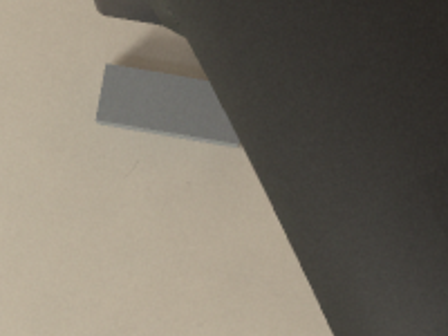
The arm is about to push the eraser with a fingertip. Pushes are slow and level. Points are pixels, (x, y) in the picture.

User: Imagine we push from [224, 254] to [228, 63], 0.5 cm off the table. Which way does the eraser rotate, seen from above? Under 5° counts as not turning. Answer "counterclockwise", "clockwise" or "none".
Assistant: counterclockwise
